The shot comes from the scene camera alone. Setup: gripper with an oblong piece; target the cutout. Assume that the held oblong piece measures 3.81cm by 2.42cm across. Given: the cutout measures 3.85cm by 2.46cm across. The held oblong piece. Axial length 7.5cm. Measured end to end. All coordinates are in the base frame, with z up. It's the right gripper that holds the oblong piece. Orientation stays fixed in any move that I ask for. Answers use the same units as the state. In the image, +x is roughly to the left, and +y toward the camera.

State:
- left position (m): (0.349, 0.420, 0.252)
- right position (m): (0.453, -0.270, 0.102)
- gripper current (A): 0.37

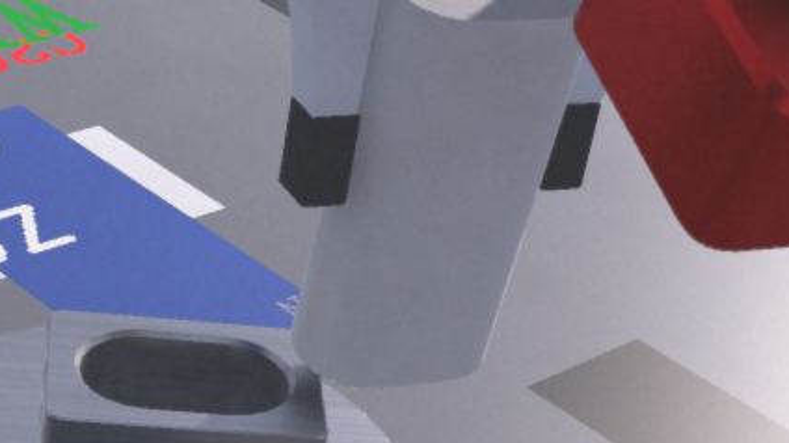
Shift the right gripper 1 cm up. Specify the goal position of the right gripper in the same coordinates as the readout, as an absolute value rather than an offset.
(0.453, -0.270, 0.112)

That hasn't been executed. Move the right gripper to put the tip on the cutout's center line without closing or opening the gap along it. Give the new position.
(0.490, -0.263, 0.102)
